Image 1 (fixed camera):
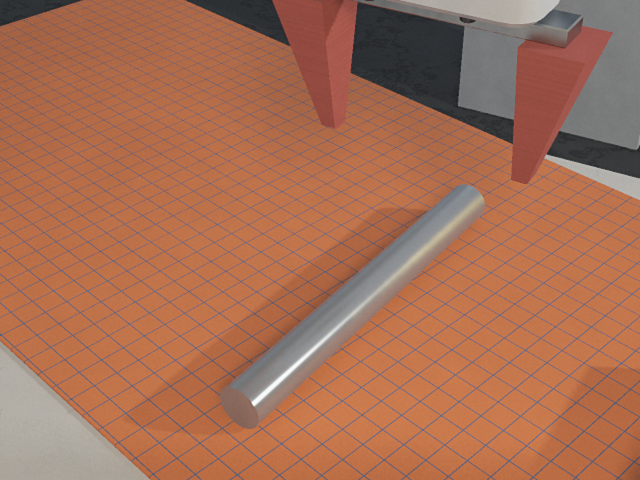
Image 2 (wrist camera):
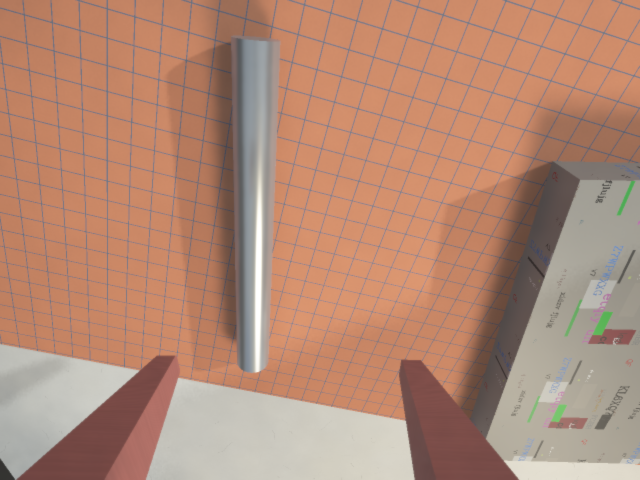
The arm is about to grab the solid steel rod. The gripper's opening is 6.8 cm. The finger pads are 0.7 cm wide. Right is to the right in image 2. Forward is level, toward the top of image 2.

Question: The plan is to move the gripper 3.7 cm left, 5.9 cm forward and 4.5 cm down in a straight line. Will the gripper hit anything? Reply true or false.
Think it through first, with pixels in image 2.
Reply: Path of the gripper's tip: (289, 364) to (182, 131)
Height above the table: 8.3 cm to 3.8 cm
Nothing is in the way.
Answer: false
